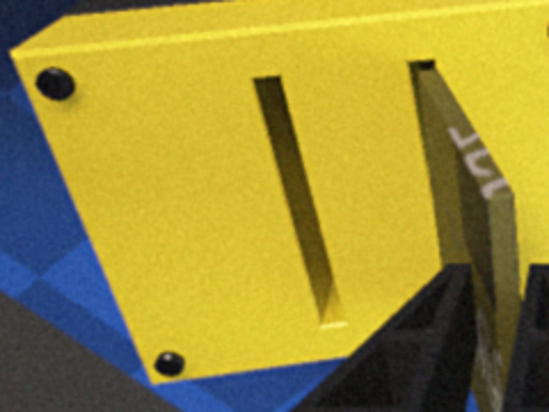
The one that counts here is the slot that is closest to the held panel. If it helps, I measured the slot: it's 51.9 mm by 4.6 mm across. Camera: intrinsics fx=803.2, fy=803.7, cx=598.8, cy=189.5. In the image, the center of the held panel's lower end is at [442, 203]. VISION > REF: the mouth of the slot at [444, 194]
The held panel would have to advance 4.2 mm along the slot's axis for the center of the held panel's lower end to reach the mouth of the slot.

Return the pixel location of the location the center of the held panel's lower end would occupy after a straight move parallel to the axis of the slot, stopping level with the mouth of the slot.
[443, 193]
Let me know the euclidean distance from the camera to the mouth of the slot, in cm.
15.3 cm
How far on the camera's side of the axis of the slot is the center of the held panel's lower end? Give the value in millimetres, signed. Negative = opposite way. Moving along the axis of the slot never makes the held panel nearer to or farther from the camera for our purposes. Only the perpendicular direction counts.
0.2
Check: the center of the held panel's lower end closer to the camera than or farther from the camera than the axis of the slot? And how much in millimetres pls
0.2 mm closer
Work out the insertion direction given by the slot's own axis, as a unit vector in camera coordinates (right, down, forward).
[-0.15, -0.46, 0.87]
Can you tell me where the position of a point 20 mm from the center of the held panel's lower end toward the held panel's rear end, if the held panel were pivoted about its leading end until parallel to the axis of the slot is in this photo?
[440, 263]
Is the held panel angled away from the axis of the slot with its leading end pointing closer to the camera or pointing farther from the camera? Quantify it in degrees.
3 deg farther
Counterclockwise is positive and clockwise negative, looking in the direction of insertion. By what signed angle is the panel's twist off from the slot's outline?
-3°
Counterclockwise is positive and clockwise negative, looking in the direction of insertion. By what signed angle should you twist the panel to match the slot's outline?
+3°
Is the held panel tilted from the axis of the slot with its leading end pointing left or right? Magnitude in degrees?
11 deg left
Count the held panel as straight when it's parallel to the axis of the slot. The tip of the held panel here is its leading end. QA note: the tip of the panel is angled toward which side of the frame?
Left
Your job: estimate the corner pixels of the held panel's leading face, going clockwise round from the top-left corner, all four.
[417, 71], [438, 68], [464, 316], [447, 320]
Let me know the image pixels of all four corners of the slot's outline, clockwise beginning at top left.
[407, 63], [434, 60], [475, 305], [452, 308]
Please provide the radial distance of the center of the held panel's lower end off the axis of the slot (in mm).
0.3
